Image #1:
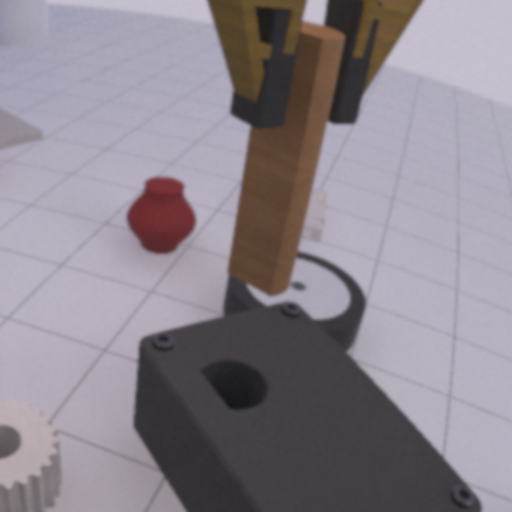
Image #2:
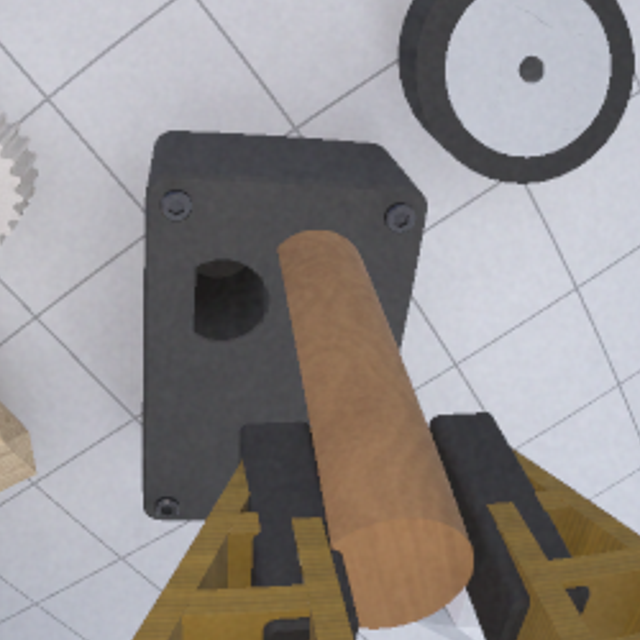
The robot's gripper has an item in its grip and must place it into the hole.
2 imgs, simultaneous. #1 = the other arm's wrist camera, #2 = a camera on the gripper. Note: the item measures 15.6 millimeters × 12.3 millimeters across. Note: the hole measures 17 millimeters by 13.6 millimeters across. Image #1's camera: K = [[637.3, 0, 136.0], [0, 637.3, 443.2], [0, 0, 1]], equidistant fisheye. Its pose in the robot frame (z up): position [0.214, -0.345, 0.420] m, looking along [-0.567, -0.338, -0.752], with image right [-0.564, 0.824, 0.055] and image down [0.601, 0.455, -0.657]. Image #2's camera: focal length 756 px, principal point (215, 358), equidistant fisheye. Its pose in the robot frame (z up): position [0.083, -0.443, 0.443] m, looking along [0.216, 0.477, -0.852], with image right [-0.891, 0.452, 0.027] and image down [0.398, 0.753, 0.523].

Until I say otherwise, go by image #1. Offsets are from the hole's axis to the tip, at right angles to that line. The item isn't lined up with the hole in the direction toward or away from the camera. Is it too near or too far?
Too far

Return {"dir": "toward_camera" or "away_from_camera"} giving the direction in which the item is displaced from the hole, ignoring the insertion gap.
{"dir": "away_from_camera"}

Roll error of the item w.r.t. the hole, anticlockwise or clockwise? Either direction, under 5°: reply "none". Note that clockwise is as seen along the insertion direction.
anticlockwise

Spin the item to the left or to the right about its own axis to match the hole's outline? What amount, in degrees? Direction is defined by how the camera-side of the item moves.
left, 21°

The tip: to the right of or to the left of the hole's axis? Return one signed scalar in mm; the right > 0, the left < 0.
+0.5

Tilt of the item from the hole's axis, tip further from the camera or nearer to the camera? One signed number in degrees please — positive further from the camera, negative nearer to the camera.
+2

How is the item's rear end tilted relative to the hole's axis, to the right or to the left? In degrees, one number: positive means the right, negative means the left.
0

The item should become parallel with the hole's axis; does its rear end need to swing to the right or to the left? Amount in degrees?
0°
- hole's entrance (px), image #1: (233, 383)
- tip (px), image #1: (258, 277)
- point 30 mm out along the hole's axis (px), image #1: (255, 278)
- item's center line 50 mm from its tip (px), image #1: (296, 81)
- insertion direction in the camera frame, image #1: [-0.06, 0.66, 0.75]
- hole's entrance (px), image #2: (222, 302)
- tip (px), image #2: (315, 275)
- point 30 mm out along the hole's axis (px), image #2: (229, 392)
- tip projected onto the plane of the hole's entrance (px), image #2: (300, 232)
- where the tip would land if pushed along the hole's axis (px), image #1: (246, 334)

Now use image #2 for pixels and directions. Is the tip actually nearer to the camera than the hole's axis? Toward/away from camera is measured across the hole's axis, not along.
yes

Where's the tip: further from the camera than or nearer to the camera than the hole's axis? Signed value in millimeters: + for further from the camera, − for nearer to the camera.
-10.9

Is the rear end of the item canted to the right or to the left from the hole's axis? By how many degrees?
left, 1°
